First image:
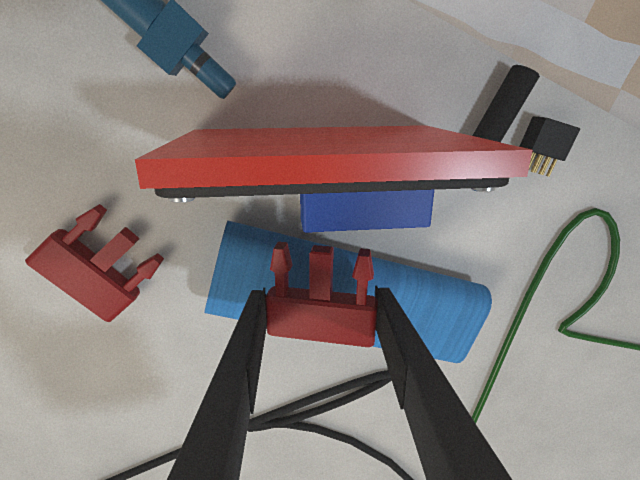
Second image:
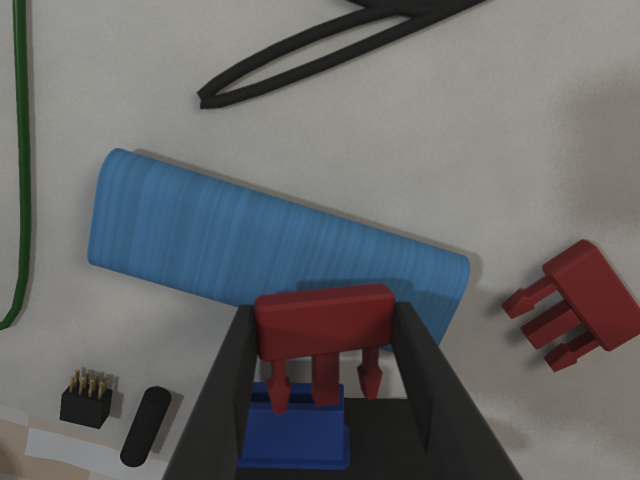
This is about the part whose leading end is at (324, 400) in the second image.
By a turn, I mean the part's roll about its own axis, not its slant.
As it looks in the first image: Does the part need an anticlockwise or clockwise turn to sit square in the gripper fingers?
Anticlockwise
